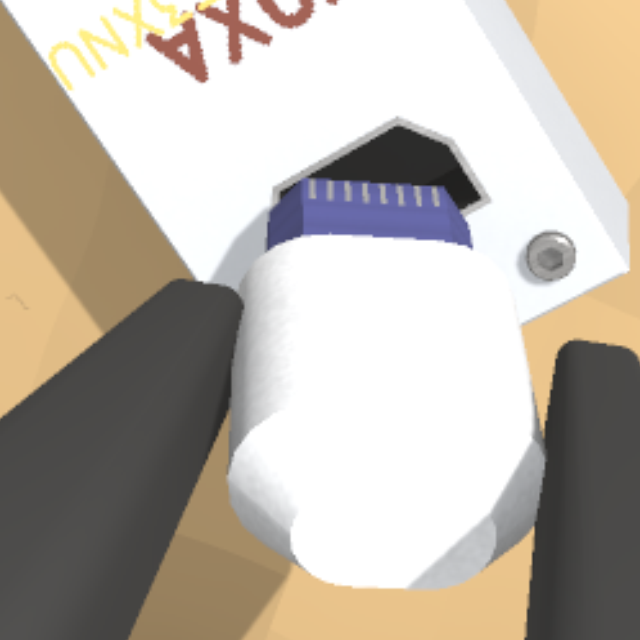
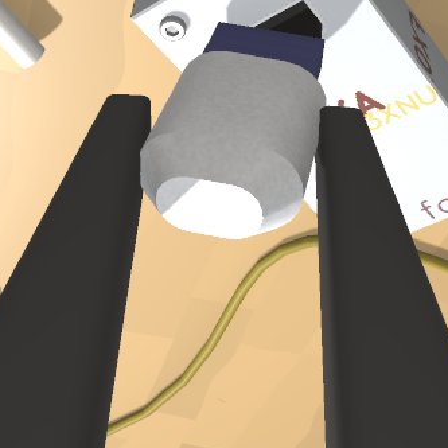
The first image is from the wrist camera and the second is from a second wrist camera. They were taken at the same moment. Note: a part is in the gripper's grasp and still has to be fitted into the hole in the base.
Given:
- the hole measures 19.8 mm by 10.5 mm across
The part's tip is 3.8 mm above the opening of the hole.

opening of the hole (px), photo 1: (366, 202)
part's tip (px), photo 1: (368, 226)
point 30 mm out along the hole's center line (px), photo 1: (321, 337)
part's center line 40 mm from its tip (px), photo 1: (390, 498)
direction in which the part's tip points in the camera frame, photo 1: [-0.02, -0.54, 0.84]
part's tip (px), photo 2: (269, 53)
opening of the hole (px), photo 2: (273, 44)
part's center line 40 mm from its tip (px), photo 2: (216, 188)
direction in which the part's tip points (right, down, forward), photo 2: [0.18, -0.54, 0.82]
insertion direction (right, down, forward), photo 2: [0.01, -0.67, 0.75]
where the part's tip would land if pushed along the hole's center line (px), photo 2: (270, 40)
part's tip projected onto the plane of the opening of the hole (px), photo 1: (372, 211)
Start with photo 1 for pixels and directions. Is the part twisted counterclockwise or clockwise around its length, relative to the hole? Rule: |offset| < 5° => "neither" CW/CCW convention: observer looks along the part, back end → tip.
clockwise
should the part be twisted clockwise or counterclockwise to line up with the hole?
counterclockwise
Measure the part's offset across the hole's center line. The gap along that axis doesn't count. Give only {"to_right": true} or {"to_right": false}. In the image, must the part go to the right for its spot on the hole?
{"to_right": false}
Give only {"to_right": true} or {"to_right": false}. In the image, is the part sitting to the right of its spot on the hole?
{"to_right": true}
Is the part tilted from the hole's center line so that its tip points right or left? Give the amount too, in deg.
left, 12°
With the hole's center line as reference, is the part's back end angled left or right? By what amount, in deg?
right, 12°
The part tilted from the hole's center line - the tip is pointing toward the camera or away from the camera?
toward
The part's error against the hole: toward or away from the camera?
Away
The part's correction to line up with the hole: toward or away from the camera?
Toward
